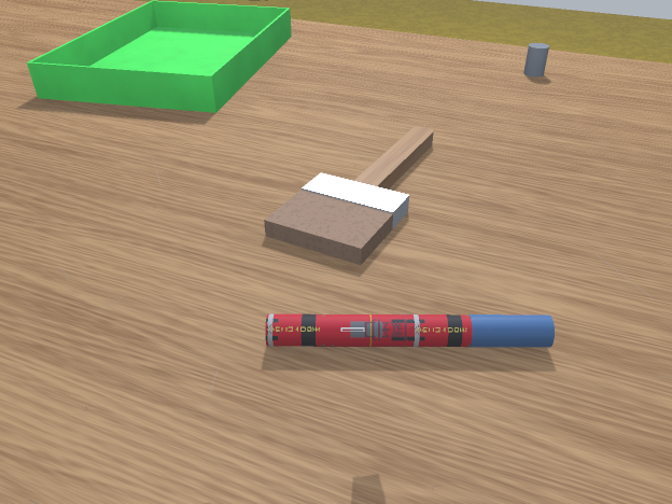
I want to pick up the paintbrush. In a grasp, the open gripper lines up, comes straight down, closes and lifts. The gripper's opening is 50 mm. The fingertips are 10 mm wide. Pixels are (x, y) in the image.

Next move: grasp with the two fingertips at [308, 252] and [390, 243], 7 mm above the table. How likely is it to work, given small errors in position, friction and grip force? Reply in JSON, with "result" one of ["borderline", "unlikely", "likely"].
{"result": "unlikely"}
